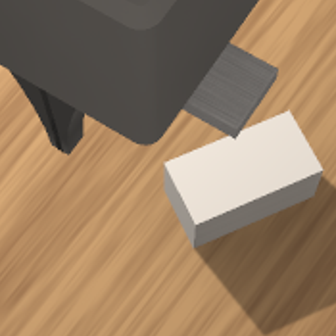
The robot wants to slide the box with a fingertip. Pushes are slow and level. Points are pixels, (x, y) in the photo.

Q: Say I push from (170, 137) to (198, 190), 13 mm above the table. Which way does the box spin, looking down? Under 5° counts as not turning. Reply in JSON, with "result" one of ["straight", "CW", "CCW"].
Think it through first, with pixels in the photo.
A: In the photo, it goes mostly down.
The center of mass is at (241, 180).
The push's line passes left of the center of mass.
Pushing down, left of the center of mass, turns it counterclockwise.
Answer: {"result": "CCW"}
